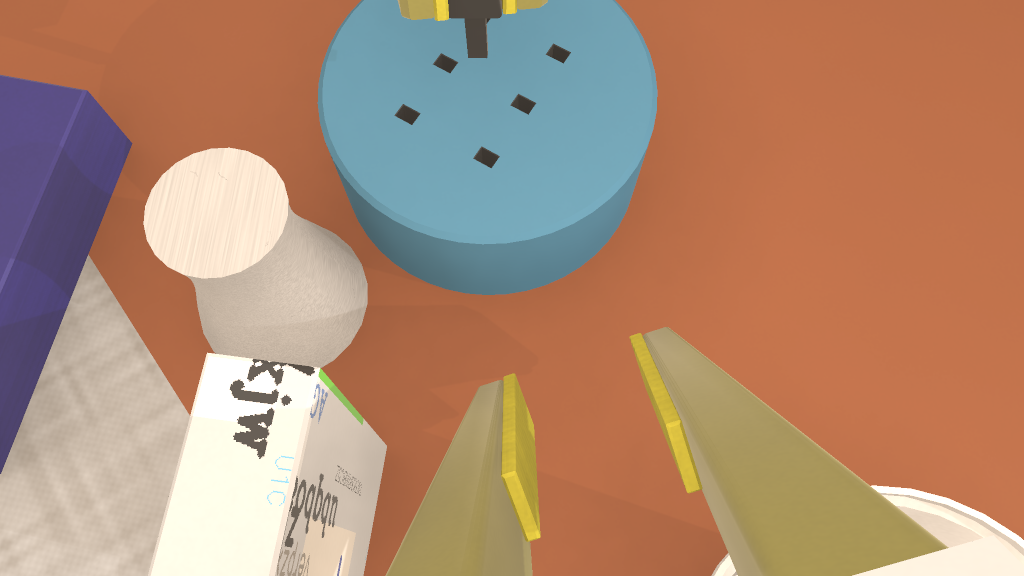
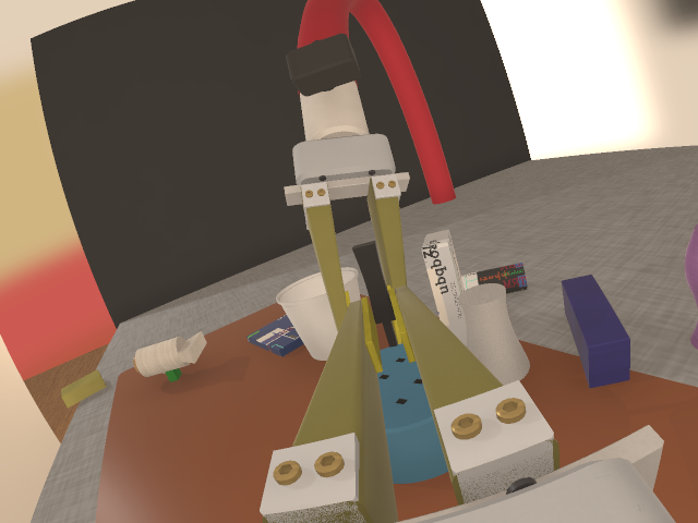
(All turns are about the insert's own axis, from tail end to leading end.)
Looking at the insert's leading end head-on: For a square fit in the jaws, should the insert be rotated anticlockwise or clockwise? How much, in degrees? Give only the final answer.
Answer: Clockwise, 9 deg
